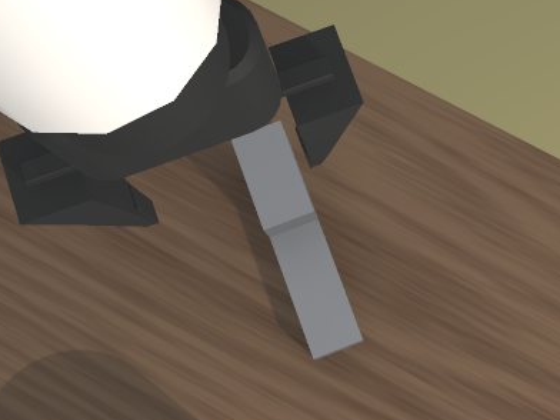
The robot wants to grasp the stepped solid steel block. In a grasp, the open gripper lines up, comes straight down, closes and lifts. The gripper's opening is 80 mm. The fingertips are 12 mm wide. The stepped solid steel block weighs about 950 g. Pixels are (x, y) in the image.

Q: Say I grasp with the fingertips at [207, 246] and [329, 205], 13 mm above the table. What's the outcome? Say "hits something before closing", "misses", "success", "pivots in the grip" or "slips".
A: success
